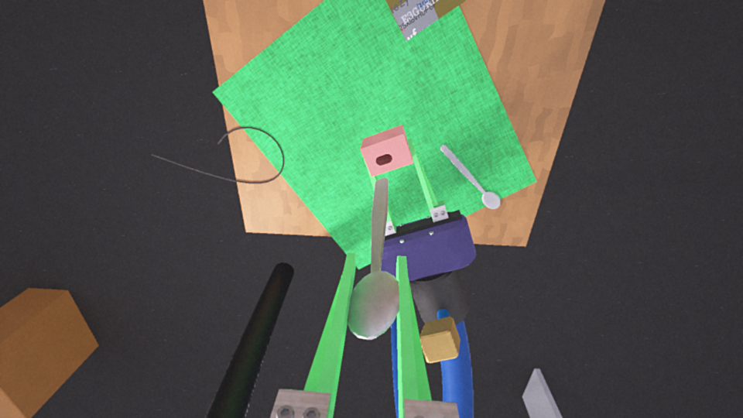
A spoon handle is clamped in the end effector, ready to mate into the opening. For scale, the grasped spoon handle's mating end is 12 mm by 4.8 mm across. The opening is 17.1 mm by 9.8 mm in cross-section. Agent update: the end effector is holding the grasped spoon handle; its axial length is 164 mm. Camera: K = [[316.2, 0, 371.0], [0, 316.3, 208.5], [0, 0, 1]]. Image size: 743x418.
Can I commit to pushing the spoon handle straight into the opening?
Yes. It's lined up and straight, so guide it straight in.
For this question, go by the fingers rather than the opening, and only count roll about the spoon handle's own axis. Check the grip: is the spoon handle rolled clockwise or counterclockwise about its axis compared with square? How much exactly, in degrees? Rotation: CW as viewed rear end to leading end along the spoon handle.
Counterclockwise, 23°
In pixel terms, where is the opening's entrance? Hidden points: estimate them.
(383, 159)
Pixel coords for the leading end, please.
(381, 179)
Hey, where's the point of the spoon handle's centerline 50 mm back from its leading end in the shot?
(379, 207)
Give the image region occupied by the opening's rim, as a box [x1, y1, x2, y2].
[375, 153, 392, 165]
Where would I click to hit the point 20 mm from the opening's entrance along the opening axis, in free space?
(383, 167)
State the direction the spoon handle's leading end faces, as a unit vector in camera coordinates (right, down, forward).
[0.06, -0.48, 0.88]
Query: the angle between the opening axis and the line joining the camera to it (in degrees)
20°
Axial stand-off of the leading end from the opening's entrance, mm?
Hard to tell at this size: probably 34 to 67 mm. A closer look would help.
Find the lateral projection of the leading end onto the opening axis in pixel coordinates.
(382, 178)
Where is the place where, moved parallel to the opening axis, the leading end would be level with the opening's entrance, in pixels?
(383, 161)
